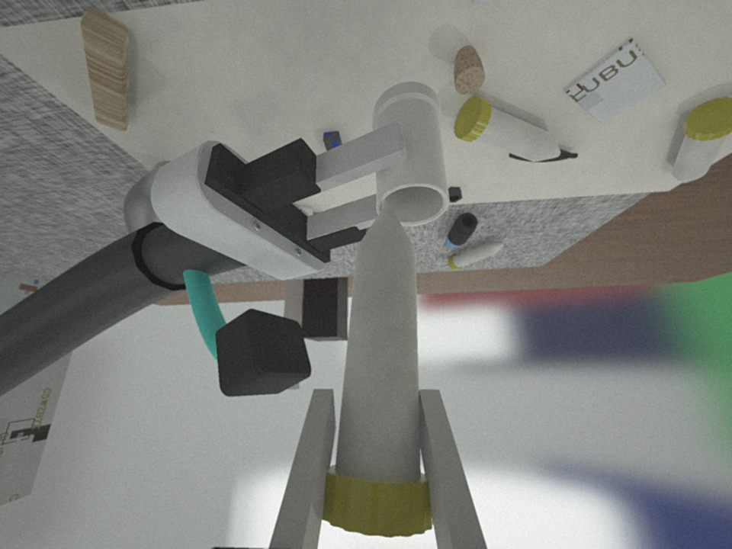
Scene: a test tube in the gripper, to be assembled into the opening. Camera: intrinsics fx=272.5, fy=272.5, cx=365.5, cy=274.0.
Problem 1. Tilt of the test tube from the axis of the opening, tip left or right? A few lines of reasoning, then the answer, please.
Tip at (387, 212)
50 mm back along its center line: (383, 314)
If it were straight, that would be at (390, 318)
The difference has a component of 5.6 px left
At about 2.57 px/mm, that's 5.6 / 2.57 = 2.2 mm
Its rear end leans asin(2.2 / 50) = 3° that way, so its tip points right
Final answer: right
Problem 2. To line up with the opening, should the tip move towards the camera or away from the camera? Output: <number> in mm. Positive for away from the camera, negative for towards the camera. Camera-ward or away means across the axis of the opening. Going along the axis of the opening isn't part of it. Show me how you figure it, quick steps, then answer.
Tip at (387, 212), opening at (412, 207)
Gap along the axis ≈ 1.2 mm
Pushed straight in, it lands at (387, 210)
Its miss has a component of 0.3 px away from the camera
Scale that way ≈ 1.25 px/mm
Offset = 0.3 / 1.25 = 0.2 mm
Final answer: -0.2
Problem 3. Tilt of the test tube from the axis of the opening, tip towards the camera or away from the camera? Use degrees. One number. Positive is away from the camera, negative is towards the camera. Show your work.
Tip at (387, 212)
50 mm back along its center line: (383, 314)
If it were straight, that would be at (390, 318)
The difference has a component of 3.8 px towards the camera
At about 0.58 px/mm, that's 3.8 / 0.58 = 6.6 mm
Its rear end leans asin(6.6 / 50) = 8° that way, so its tip points away from the camera
Final answer: 8
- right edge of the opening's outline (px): (443, 205)
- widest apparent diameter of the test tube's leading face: 14 px
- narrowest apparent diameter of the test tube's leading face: 9 px
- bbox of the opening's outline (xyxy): [381, 187, 443, 223]
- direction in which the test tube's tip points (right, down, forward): [0.07, -0.88, 0.47]
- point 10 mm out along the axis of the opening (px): (413, 226)
